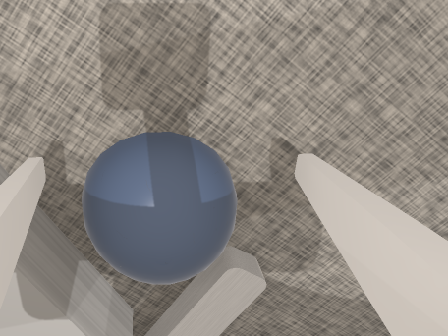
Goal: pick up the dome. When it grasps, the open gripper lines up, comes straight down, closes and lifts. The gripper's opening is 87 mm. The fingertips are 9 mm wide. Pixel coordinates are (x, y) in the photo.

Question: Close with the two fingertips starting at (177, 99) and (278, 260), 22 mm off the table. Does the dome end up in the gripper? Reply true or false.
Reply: false
